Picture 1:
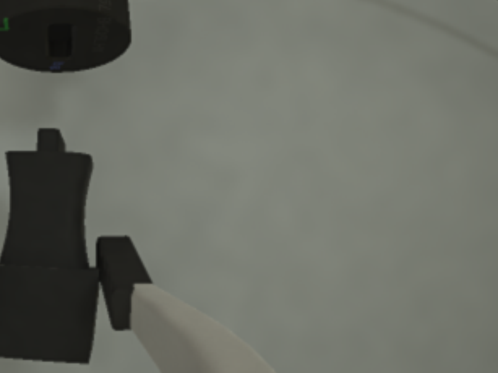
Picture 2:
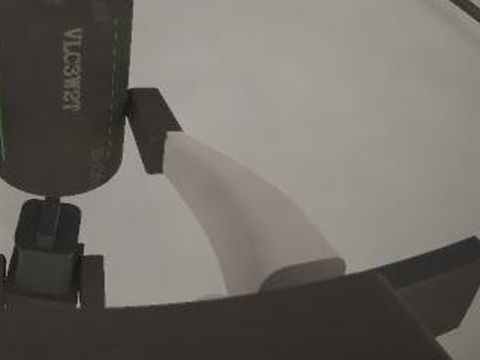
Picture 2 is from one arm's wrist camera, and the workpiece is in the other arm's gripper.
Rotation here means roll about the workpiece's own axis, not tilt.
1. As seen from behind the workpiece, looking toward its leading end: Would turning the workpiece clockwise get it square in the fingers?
Yes
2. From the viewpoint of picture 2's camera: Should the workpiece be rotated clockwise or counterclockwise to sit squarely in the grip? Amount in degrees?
7 deg counterclockwise
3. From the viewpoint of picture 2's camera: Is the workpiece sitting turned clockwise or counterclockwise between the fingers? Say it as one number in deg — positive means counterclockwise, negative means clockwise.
-7
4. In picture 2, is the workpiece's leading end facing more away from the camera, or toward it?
Toward
